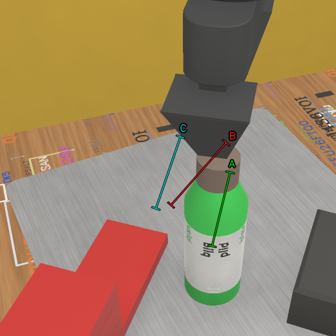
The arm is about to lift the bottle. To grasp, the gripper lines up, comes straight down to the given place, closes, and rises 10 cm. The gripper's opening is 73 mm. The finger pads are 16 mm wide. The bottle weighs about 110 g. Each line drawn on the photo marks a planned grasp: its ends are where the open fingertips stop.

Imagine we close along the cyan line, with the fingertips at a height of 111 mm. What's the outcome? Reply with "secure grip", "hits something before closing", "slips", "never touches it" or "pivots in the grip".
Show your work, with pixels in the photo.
Open fingertips: [155, 208] and [180, 136]
Way in: clear.
Between the pads: nothing. They close 10 mm to the side of it.
Answer: never touches it
